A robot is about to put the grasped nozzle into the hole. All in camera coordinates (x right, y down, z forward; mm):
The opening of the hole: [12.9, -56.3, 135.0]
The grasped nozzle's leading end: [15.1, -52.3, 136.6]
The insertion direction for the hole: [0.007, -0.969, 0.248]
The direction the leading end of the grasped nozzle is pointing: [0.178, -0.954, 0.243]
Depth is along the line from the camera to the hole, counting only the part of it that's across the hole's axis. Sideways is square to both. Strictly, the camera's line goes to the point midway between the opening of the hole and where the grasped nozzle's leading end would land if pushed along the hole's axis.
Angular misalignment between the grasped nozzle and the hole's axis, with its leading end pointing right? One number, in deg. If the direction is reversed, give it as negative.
9.8
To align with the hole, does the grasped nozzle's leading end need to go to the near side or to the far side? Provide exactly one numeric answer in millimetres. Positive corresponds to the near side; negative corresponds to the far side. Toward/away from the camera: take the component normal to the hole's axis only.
3
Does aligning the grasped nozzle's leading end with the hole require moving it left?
yes
